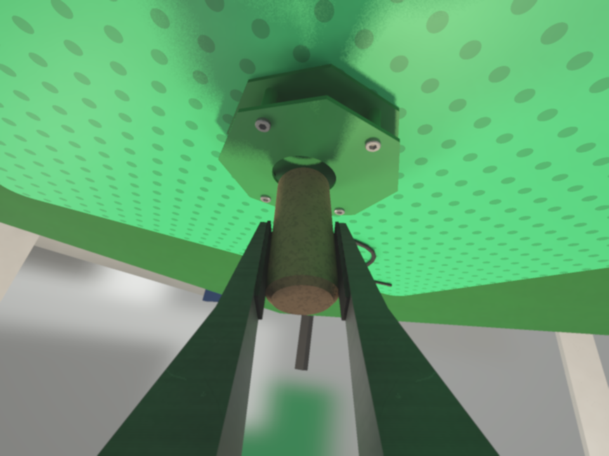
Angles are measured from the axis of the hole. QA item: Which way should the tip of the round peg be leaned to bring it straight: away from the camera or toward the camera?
The tip should be leaned 19° toward the camera.
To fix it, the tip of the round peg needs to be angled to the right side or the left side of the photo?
It needs to be angled to the right side.
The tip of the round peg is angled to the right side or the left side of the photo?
It is angled to the left side.
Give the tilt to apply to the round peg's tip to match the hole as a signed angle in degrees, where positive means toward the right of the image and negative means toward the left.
+5°
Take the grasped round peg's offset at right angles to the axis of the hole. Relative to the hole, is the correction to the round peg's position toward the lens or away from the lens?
Toward the lens
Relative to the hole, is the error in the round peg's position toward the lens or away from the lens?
Away from the lens
